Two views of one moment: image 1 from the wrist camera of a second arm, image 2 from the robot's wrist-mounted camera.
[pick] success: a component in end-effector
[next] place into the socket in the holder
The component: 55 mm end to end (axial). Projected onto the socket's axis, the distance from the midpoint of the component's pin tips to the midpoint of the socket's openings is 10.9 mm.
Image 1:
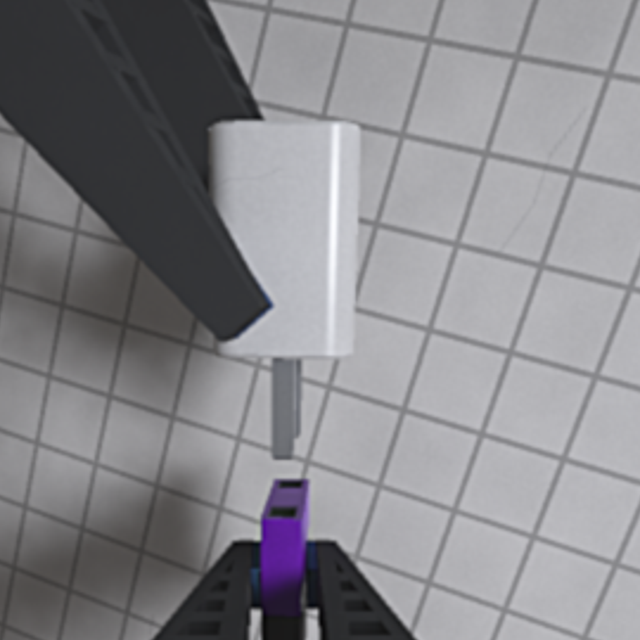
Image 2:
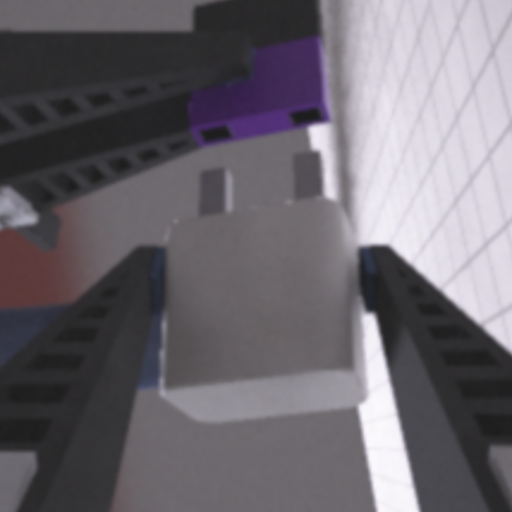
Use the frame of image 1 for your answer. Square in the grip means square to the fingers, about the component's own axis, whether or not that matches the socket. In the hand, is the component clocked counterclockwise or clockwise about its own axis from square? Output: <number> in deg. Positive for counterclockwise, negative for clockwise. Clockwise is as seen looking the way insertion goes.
16
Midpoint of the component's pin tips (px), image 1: x=287, y=445
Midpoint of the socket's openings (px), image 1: x=287, y=496
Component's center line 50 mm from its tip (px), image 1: x=289, y=174
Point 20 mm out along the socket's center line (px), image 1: x=287, y=400
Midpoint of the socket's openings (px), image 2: x=260, y=125
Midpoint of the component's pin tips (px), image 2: x=261, y=164
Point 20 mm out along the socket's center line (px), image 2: x=262, y=197
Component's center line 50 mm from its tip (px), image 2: x=267, y=373
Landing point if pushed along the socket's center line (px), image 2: x=260, y=125
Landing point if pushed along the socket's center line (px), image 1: x=287, y=497
